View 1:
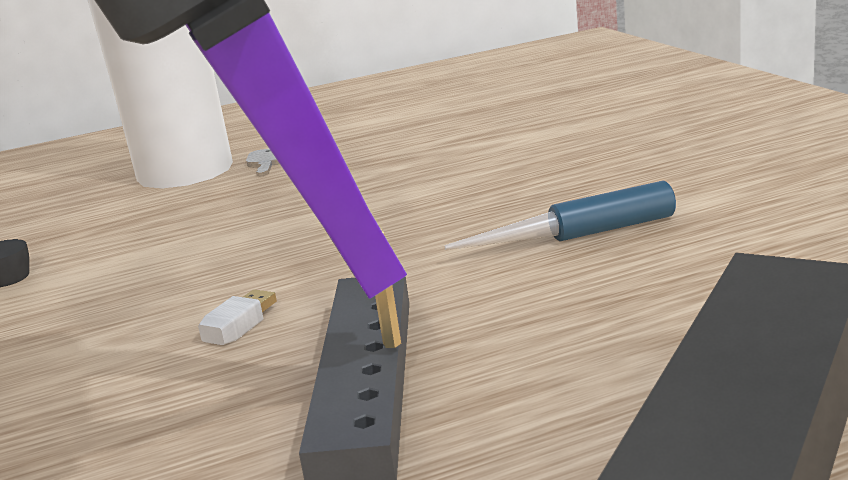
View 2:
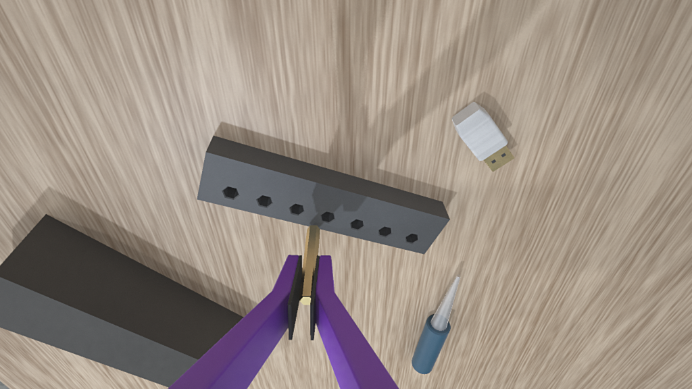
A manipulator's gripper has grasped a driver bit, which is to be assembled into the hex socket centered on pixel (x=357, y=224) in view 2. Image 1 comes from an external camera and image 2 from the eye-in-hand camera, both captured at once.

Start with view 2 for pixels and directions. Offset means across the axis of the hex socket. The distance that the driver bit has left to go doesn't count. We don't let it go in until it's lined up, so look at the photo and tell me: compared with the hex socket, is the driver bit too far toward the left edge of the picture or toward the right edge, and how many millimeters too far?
Toward the left edge, 22.3 mm
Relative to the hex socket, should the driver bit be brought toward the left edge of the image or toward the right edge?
It should be brought toward the right edge.
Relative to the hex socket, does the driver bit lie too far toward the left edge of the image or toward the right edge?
It lies too far toward the left edge.
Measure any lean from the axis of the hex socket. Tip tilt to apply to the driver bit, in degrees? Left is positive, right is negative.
+3°
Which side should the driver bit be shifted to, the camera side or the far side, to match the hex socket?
The far side, 1.6 mm.
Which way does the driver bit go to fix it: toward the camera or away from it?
Away from the camera, 1.6 mm.
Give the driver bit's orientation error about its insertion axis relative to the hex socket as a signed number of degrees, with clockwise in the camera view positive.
-20°
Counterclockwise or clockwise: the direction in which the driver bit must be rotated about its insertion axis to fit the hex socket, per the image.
clockwise
